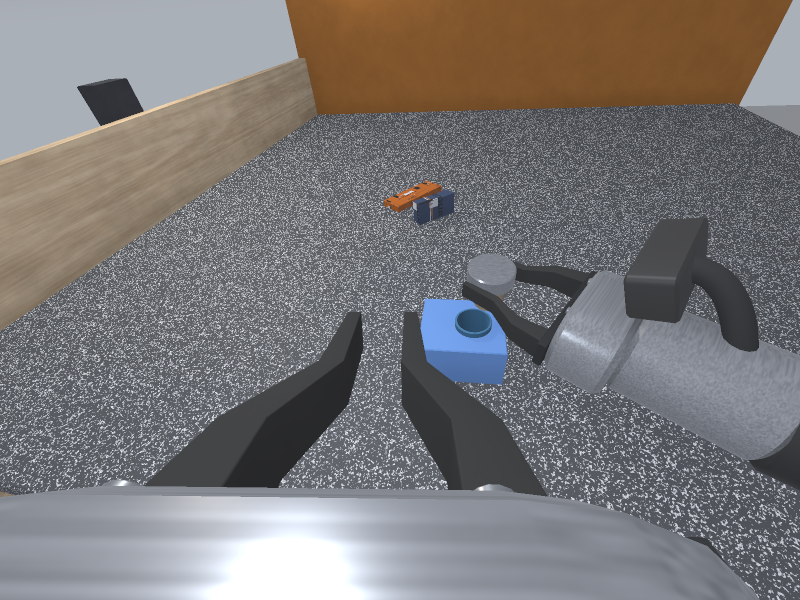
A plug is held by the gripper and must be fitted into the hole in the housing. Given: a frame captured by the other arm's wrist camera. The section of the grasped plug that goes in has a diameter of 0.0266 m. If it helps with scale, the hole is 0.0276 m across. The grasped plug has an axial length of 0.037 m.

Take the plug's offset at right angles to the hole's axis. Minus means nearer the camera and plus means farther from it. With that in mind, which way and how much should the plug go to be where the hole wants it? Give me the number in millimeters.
-14.5 mm
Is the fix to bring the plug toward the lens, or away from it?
Toward the lens, 14.5 mm.
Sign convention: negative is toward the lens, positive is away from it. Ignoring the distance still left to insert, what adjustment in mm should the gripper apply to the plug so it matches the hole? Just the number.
-14.5
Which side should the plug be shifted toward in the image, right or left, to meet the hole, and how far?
Left, 9.9 mm
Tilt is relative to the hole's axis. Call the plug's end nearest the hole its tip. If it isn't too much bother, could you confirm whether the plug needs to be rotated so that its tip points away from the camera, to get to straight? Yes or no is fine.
No
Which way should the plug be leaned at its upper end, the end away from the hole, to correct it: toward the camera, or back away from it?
Back away from it
